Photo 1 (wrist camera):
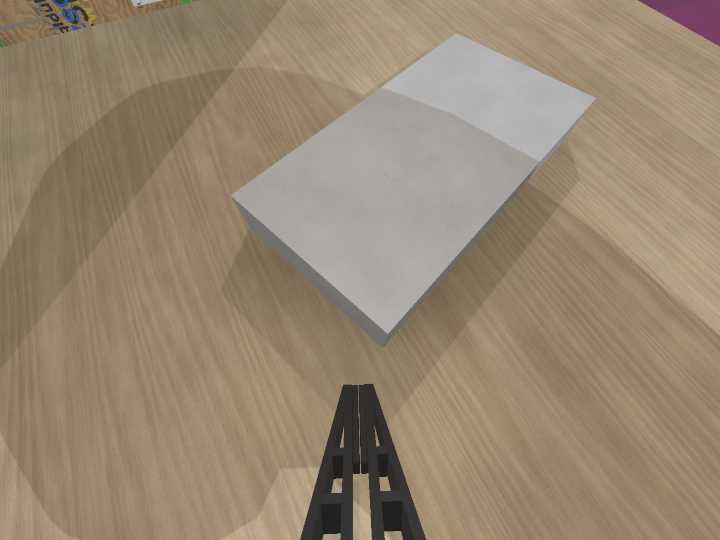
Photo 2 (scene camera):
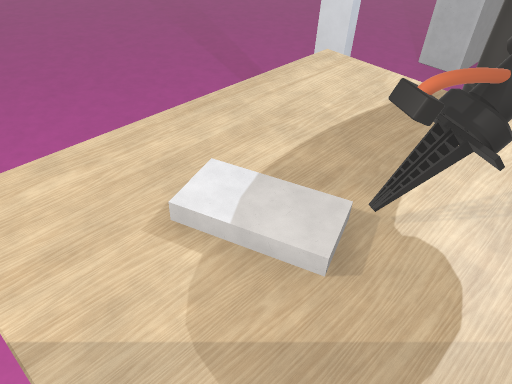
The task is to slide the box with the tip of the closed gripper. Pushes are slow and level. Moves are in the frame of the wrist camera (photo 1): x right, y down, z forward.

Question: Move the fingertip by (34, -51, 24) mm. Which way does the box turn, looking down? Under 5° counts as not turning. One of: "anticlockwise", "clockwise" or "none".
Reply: anticlockwise
